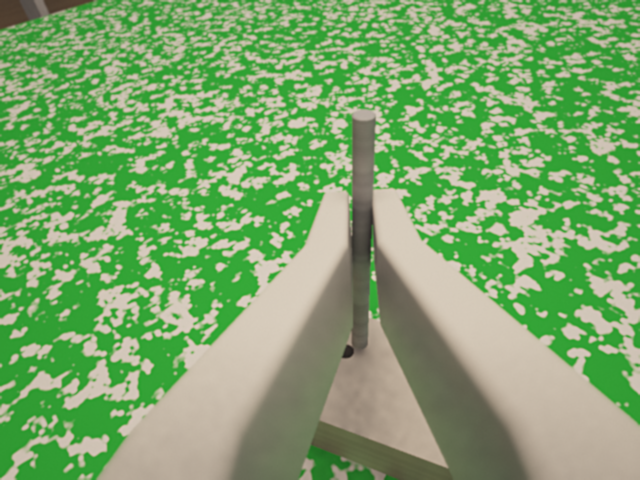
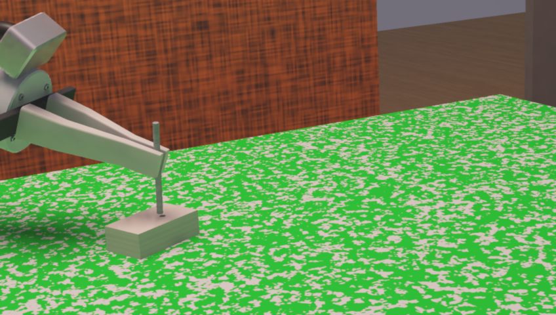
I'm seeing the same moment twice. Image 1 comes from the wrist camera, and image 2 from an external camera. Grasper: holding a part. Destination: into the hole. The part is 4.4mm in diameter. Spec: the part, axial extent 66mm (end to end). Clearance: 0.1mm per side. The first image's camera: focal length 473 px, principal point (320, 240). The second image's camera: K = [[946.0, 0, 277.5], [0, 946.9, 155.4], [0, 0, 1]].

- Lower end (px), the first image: (359, 343)
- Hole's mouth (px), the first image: (345, 351)
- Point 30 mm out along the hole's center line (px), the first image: (337, 278)
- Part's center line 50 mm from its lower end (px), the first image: (362, 187)
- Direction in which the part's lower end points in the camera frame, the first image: [0.04, 0.77, 0.63]
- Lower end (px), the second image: (160, 213)
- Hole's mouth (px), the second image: (162, 215)
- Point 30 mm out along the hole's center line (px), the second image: (158, 174)
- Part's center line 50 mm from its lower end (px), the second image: (156, 144)
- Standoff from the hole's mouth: 3.3 mm
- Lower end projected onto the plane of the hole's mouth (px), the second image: (160, 217)
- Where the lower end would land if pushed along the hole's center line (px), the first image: (360, 350)
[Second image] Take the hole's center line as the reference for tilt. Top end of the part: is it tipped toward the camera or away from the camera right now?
toward
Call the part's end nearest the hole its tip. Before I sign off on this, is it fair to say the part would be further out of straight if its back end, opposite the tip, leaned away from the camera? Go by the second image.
No
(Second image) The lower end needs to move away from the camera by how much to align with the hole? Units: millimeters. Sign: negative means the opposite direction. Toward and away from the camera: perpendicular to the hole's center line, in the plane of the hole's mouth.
3.7
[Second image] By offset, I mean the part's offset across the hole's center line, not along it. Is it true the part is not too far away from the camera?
Yes
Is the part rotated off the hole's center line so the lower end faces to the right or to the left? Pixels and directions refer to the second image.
Left
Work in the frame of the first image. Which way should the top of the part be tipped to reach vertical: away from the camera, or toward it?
toward
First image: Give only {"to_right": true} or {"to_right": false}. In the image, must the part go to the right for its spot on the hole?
{"to_right": false}
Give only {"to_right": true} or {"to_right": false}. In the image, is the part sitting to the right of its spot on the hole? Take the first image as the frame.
{"to_right": true}
